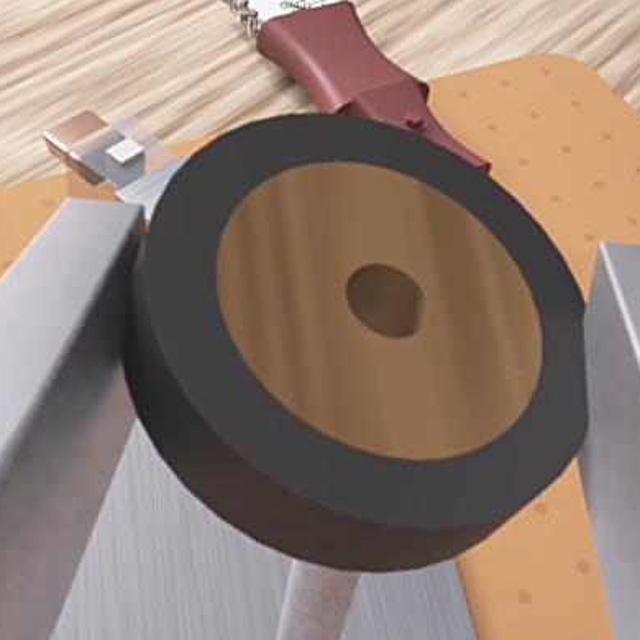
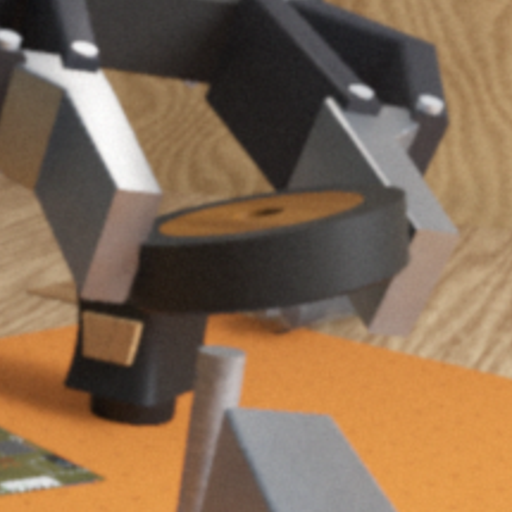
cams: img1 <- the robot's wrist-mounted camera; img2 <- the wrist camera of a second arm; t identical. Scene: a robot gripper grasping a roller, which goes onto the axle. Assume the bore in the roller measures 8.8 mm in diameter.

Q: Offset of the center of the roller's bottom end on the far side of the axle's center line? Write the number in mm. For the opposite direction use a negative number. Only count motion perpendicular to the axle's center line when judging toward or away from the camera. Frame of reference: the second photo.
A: -6.8
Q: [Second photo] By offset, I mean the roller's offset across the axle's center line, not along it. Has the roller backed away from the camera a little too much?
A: No
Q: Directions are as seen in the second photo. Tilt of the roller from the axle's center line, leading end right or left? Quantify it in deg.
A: 13.9 deg right
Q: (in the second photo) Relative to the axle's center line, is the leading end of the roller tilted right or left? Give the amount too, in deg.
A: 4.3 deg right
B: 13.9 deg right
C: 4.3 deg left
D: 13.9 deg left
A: B
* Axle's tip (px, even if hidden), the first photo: (343, 502)
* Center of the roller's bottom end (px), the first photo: (344, 361)
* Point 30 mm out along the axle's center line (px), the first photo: (386, 337)
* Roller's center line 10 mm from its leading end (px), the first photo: (378, 312)
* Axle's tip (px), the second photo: (222, 351)
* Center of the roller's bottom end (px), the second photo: (265, 282)
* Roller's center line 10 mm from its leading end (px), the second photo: (260, 226)
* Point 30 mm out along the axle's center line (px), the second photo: (246, 187)
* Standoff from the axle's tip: 14.7 mm
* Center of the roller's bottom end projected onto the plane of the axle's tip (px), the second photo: (253, 363)
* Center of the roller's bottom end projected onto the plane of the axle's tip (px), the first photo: (327, 437)
